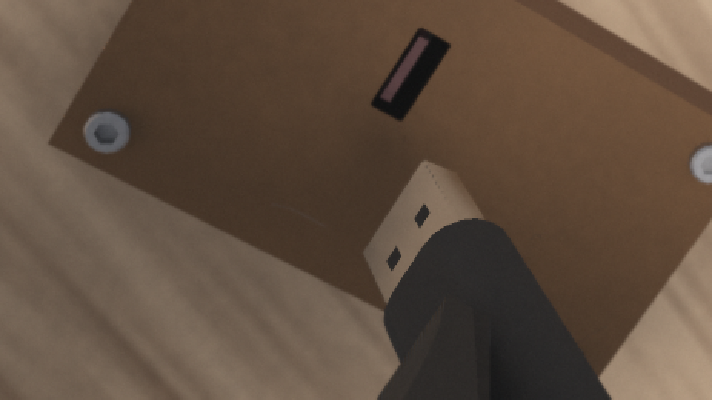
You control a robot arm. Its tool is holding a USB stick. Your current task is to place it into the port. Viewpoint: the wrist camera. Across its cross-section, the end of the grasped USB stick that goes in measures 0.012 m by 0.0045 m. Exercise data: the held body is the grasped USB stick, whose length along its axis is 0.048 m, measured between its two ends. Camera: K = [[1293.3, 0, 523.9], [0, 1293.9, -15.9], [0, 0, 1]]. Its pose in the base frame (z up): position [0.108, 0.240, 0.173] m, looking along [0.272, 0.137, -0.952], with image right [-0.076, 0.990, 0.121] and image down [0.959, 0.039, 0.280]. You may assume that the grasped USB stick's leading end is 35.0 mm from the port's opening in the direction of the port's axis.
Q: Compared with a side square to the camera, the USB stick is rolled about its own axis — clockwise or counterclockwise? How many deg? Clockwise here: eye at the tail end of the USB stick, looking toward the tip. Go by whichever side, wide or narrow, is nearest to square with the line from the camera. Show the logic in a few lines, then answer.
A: Across its tip, its midline runs from x=379, y=258 to x=440, y=165
Square to the camera, that would run from x=357, y=241 to x=460, y=183
So it's rolled about 34° counterclockwise
Answer: Counterclockwise, 34°
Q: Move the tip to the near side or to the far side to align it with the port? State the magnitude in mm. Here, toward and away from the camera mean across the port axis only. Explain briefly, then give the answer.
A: Tip at x=409, y=212, port at x=410, y=74
Gap along the axis ≈ 35.0 mm
Pushed straight in, it lands at x=399, y=90
Its miss has a component of 14.5 px to the far side
Scale that way ≈ 7.31 px/mm
Offset = 14.5 / 7.31 = 2.0 mm
Answer: Near side, 2.0 mm
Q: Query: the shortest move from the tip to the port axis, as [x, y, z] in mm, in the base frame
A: [-2.2, 1.3, 0.0]
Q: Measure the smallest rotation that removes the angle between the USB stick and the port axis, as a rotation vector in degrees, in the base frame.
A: [15, -7, 0]
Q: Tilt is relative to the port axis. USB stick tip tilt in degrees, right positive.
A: -14
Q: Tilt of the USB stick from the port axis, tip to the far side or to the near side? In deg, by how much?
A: Near side, 10°
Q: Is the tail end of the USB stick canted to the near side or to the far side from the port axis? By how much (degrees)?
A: Far side, 10°
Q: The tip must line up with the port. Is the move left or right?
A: Right
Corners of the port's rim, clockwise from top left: x=419, y=26, x=452, y=44, x=401, y=122, x=369, y=104
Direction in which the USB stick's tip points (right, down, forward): [-0.37, -0.40, 0.84]
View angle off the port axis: 20°
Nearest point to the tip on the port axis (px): x=423, y=193
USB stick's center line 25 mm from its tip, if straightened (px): x=420, y=345
